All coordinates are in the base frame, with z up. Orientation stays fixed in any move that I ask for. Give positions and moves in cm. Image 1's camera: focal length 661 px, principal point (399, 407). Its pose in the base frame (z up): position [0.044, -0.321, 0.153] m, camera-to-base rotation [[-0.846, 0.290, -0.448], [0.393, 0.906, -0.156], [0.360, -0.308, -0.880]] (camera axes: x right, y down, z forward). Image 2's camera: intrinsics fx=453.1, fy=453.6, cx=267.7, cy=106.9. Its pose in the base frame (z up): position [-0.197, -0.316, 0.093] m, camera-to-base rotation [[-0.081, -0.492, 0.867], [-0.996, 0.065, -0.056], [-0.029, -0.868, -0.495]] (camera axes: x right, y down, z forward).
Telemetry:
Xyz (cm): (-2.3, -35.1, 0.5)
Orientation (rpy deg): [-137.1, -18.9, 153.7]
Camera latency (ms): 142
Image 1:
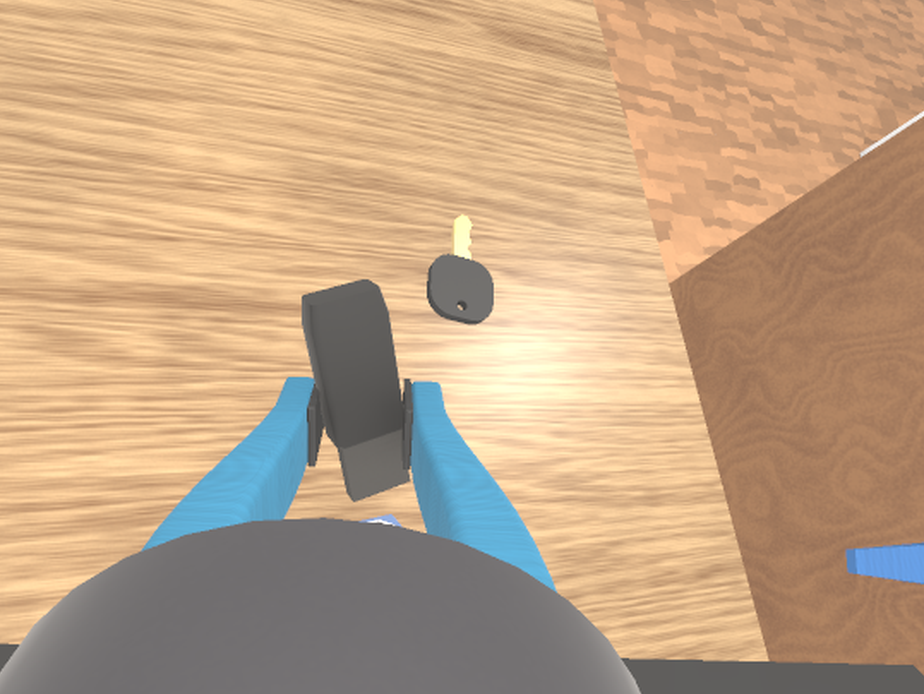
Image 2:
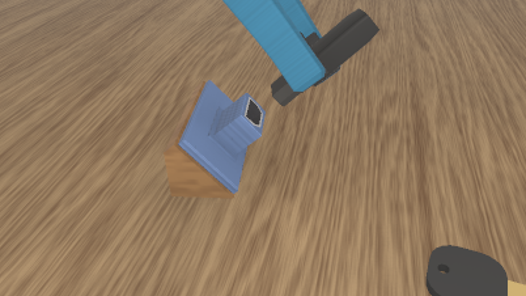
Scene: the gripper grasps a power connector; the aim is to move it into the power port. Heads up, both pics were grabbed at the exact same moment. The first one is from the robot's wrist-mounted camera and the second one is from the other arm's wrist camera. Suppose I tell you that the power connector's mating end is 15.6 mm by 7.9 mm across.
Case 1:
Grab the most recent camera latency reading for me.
142 ms

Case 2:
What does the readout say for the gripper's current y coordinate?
-35.1 cm

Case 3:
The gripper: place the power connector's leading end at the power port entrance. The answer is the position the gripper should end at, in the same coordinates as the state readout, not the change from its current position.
(-1.9, -34.1, -0.5)
